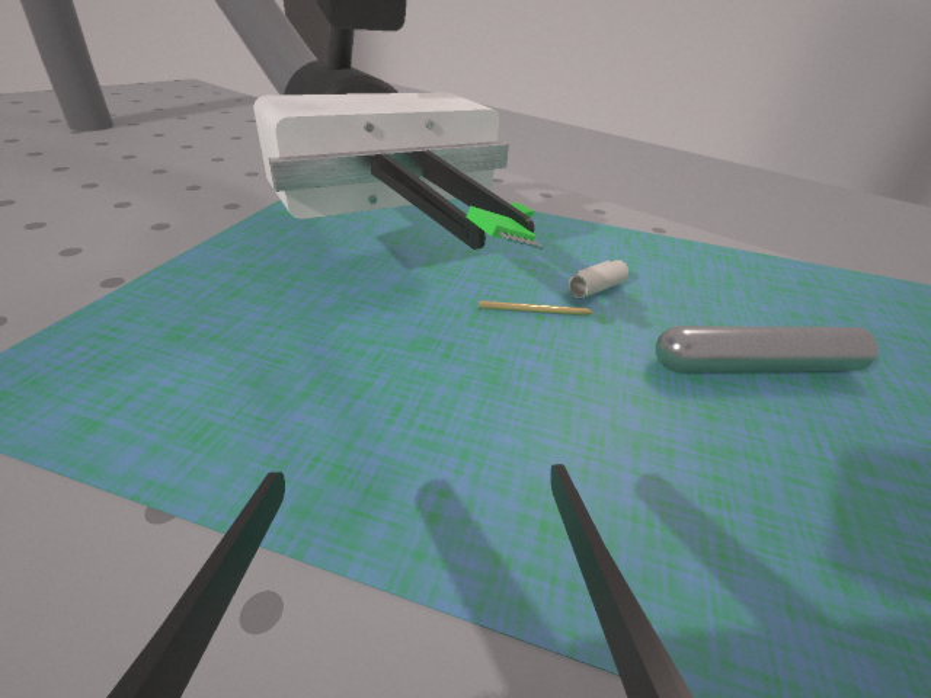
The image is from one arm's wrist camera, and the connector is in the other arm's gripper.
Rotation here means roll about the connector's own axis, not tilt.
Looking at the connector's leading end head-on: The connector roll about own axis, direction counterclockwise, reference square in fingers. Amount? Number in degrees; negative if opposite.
-21
